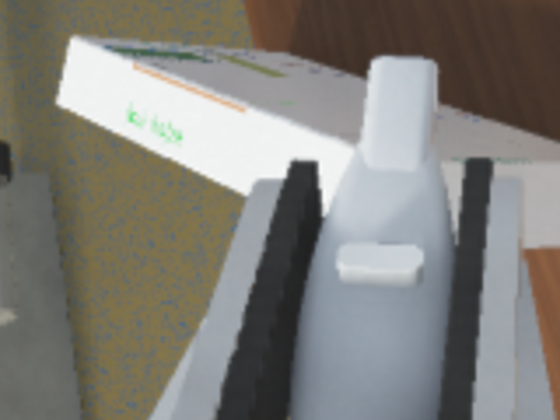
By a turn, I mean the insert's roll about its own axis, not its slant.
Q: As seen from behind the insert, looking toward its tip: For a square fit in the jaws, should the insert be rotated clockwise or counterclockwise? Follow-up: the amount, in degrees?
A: counterclockwise, 6 degrees

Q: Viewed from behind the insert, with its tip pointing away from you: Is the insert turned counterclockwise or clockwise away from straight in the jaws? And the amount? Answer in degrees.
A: clockwise, 6 degrees

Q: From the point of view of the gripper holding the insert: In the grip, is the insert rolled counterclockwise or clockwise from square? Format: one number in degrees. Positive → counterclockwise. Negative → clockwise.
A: -6
